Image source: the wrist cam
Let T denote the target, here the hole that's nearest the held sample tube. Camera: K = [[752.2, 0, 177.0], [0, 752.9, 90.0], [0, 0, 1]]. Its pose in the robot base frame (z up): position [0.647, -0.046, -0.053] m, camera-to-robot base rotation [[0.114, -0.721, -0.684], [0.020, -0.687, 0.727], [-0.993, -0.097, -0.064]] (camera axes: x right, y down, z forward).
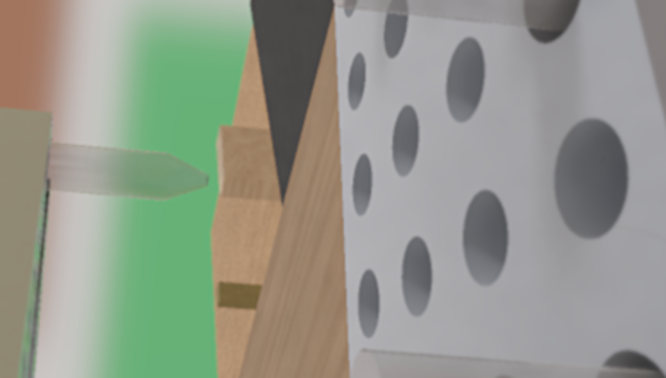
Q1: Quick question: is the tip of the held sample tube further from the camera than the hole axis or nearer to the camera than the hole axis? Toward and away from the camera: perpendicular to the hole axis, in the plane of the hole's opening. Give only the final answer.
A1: nearer

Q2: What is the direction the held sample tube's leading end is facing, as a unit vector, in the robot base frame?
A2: [0.00, 0.00, -1.00]

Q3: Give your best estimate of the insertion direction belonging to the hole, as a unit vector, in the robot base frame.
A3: [0.00, 0.00, -1.00]

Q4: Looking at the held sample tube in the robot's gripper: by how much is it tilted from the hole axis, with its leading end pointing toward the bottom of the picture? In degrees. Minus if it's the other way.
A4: 0

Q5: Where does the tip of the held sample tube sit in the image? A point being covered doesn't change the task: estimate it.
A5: [207, 180]

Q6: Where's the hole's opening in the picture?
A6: [361, 184]

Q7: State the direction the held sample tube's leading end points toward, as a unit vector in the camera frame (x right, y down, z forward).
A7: [0.99, 0.10, 0.06]

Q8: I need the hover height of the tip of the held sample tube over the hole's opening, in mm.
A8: 30

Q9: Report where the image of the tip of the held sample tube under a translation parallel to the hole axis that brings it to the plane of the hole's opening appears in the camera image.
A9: [364, 194]

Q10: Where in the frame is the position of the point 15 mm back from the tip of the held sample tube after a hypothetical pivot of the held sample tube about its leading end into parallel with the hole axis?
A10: [126, 173]

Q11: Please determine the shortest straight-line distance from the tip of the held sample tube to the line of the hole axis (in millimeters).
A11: 3
